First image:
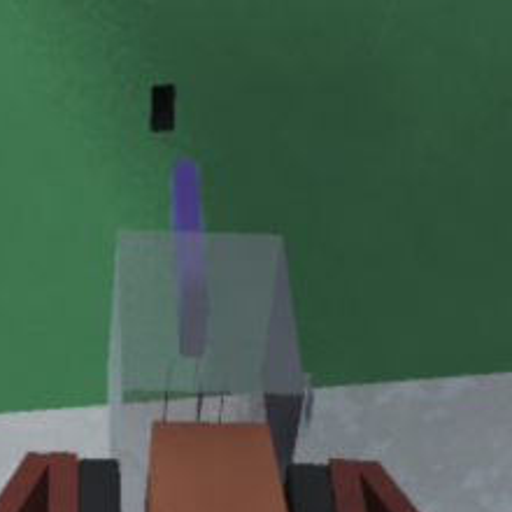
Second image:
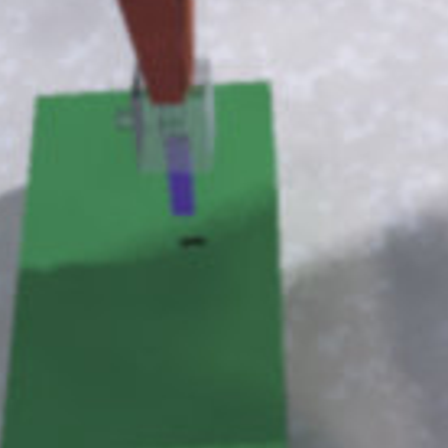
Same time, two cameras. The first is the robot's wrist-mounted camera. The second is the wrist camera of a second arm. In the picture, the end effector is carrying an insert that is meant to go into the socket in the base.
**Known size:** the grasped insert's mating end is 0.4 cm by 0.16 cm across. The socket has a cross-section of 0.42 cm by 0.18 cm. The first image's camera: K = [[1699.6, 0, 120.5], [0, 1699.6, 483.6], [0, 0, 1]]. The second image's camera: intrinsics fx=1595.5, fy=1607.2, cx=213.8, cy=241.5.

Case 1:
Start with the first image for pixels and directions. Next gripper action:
Tilt the insert's rear end 5.1° to the right and 2.6° further from the camera, pivoting on its tip. Twist it 3.2° anticlockwise, as seen from its rear end. Move the insert 0.8 mm nearer to the camera. Then push it straight in.
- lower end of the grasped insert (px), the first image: [182, 181]
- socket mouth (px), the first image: [162, 108]
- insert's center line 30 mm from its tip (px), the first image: [205, 477]
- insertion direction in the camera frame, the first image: [-0.12, -0.73, 0.67]
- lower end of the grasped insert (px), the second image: [183, 212]
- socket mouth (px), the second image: [192, 241]
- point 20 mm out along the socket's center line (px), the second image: [180, 162]
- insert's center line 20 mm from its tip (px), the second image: [174, 121]
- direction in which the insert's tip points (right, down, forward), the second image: [0.06, 0.73, 0.69]
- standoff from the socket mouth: 8.2 mm
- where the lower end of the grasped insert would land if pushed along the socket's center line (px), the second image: [188, 243]
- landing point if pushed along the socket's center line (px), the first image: [167, 116]
